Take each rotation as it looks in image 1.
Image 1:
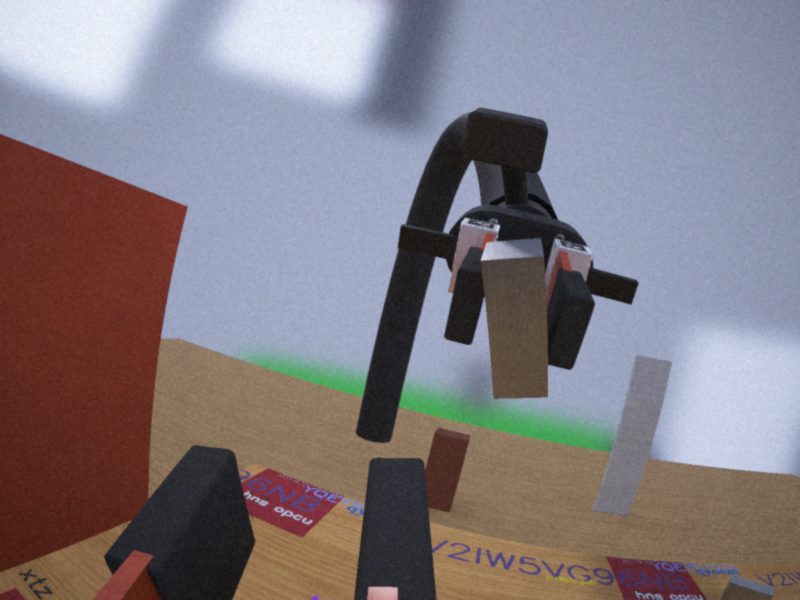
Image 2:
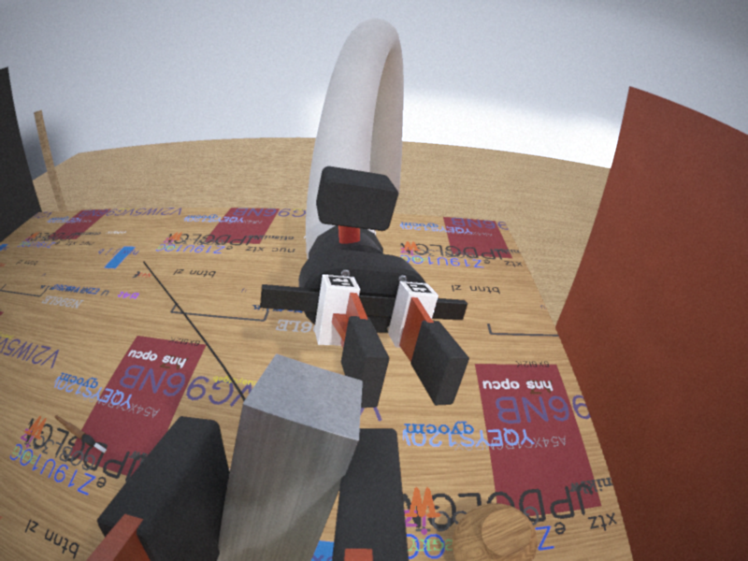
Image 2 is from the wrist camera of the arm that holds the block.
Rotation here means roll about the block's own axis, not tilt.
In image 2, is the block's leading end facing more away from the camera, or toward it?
away
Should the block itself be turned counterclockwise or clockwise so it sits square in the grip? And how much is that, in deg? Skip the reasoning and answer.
18 degrees clockwise
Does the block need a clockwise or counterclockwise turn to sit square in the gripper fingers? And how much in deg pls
18 degrees clockwise
